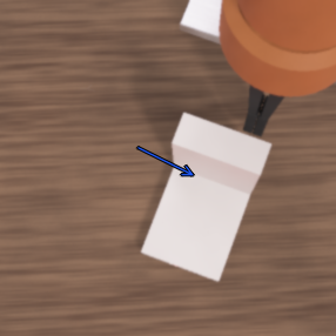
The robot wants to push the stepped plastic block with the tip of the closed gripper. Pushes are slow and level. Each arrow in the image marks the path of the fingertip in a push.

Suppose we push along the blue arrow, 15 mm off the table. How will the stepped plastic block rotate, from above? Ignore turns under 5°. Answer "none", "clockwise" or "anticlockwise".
none
